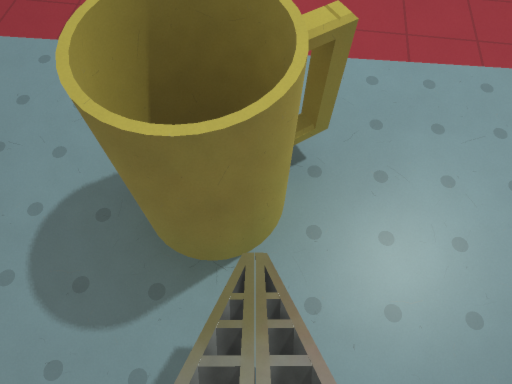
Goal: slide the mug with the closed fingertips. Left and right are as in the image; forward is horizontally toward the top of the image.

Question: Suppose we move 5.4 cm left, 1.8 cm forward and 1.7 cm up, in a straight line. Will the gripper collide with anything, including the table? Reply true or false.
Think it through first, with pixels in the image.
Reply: Path of the gripper's tip: (254, 270) to (67, 191)
Height above the table: 5.8 cm to 7.4 cm
Nothing is in the way.
Answer: false

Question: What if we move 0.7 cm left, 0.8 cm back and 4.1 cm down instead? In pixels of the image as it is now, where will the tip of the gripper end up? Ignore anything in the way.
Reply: (237, 320)

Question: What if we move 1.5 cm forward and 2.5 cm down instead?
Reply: (255, 250)

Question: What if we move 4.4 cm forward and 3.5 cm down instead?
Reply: (255, 196)
